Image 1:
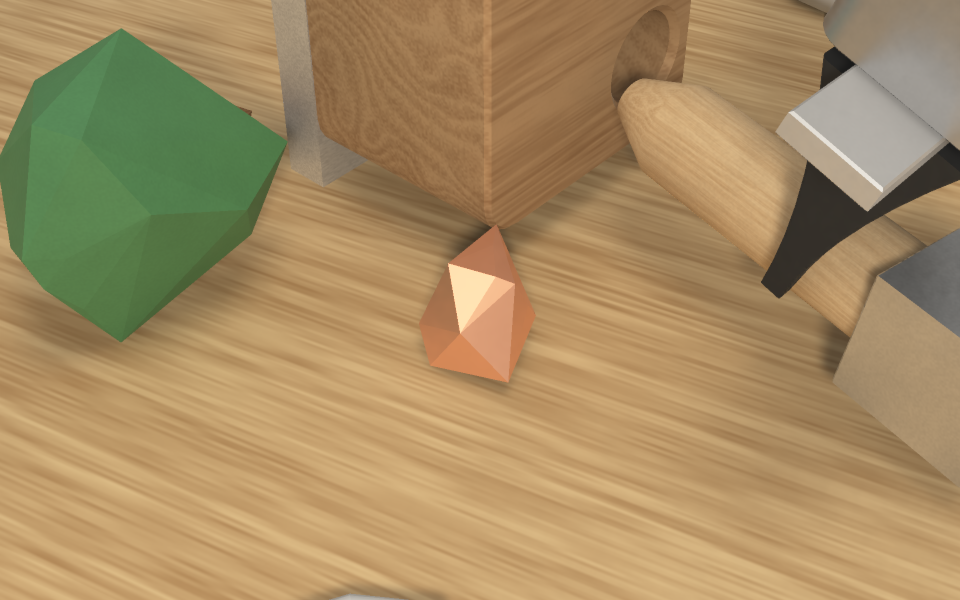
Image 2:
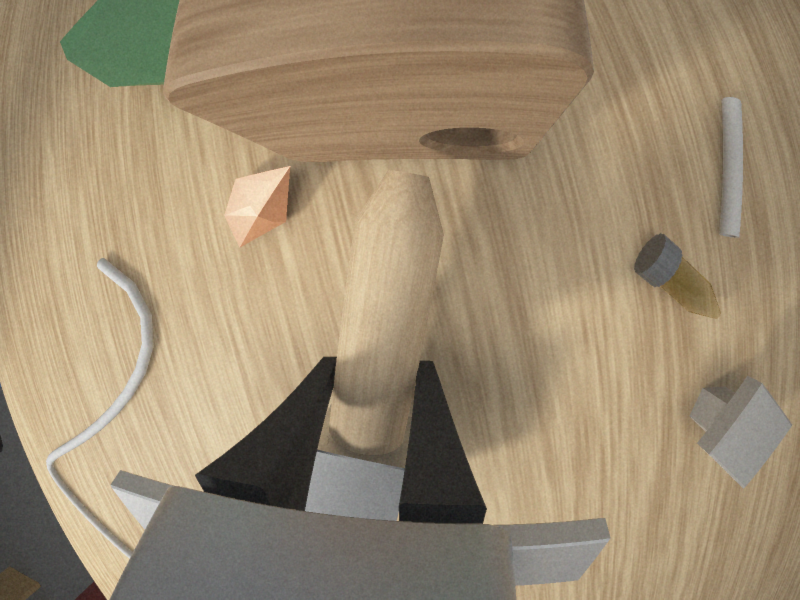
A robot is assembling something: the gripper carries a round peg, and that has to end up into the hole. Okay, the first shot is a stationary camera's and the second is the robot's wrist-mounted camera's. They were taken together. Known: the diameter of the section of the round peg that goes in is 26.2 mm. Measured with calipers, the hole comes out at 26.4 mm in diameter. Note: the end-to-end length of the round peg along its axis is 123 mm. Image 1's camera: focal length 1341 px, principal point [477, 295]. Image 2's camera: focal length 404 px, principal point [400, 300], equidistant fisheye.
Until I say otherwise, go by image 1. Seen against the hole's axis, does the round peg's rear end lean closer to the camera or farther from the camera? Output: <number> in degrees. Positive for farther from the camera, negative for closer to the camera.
-4
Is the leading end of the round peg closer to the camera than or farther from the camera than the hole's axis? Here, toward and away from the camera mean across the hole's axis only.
Closer
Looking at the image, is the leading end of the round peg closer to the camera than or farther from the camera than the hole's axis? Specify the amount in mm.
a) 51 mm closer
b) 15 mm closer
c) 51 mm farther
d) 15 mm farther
b
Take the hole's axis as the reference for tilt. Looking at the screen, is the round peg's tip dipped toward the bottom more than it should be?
No
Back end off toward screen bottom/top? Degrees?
Toward screen bottom, 11°
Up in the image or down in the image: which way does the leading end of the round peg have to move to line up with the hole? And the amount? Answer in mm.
Up, 10 mm
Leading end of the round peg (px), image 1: [634, 98]
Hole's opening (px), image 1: [646, 60]
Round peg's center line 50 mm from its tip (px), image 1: [778, 208]
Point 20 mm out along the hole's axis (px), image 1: [708, 87]
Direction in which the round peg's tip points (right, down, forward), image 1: [-0.62, -0.59, 0.52]
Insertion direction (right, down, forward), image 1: [-0.74, -0.43, 0.51]
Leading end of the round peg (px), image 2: [408, 173]
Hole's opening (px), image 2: [471, 142]
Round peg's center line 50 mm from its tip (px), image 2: [381, 335]
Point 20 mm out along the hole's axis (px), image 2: [471, 209]
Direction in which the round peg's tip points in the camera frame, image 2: [0.16, -0.95, -0.27]
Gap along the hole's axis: 10 mm
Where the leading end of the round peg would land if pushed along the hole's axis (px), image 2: [408, 141]
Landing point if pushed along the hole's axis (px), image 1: [604, 85]
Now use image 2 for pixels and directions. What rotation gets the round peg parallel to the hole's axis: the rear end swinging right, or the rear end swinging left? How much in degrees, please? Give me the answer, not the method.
Right, 9 degrees
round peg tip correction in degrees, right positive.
-9
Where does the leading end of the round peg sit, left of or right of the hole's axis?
Left
